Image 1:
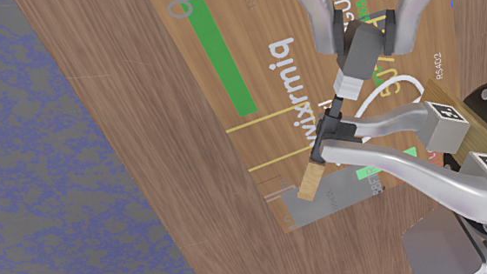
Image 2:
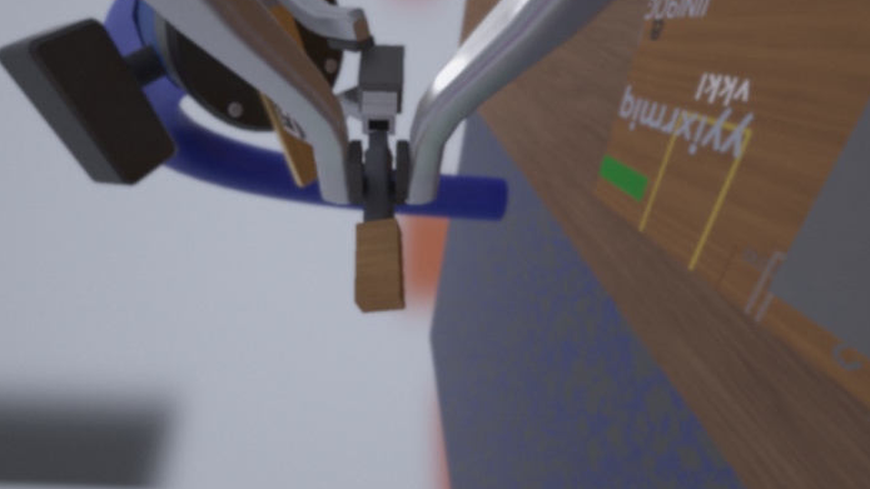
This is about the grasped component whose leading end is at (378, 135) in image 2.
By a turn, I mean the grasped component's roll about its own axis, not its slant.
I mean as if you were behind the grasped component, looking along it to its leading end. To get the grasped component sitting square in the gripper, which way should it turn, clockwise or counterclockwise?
Clockwise
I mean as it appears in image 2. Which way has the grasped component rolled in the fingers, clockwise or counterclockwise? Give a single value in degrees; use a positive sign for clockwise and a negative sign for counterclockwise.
-13
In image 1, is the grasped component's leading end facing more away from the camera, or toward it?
Toward
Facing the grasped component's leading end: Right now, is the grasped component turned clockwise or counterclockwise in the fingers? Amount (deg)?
Clockwise, 13°
